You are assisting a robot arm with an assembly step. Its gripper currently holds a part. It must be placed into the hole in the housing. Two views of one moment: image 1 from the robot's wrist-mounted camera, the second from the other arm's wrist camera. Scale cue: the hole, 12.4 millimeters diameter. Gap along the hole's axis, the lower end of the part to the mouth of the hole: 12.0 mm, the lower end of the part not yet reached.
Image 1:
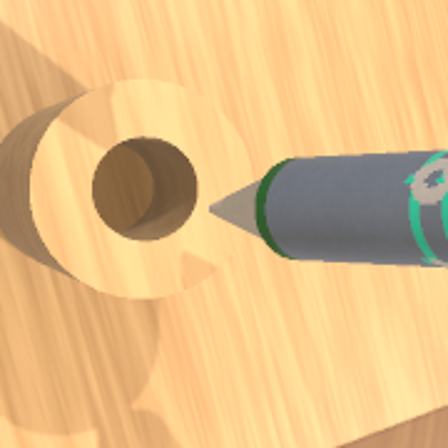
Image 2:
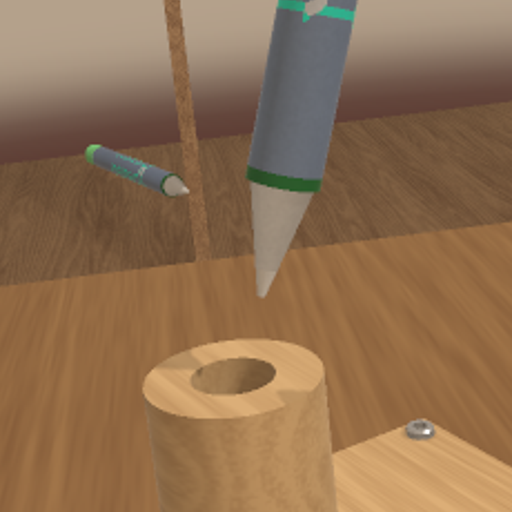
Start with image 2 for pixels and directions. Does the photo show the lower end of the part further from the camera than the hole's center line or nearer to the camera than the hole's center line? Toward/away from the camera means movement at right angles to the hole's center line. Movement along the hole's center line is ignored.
nearer
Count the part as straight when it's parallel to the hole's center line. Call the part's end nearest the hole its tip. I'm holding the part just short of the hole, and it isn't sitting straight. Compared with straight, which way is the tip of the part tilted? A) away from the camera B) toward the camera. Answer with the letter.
B
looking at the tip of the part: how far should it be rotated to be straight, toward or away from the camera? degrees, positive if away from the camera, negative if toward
+5°
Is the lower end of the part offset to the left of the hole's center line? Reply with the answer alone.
no
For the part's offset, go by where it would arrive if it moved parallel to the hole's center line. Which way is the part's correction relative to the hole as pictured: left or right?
Left
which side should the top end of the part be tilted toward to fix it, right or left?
left
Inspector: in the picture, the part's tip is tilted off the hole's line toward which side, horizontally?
Left
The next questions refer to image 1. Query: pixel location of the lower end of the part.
[212, 208]
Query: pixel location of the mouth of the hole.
[145, 188]
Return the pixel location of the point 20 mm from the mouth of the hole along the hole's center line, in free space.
[185, 190]
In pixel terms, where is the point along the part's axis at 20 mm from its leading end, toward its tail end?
[320, 208]
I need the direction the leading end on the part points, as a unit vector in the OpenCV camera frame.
[-0.69, 0.01, 0.72]
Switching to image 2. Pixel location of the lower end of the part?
[261, 296]
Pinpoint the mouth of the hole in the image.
[233, 375]
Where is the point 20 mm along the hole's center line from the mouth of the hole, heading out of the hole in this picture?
[217, 243]
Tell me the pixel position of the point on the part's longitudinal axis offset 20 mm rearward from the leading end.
[287, 156]
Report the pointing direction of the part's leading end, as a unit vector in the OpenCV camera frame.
[-0.18, 0.97, 0.15]
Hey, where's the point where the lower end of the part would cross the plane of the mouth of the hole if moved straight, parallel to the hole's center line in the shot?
[269, 374]
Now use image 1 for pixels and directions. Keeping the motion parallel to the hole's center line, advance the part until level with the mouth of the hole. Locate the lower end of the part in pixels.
[187, 206]
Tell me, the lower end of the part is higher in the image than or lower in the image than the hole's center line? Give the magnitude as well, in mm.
lower, 2 mm
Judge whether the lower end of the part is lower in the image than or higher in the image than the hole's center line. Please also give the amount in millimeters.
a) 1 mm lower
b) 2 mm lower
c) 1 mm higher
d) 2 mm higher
b
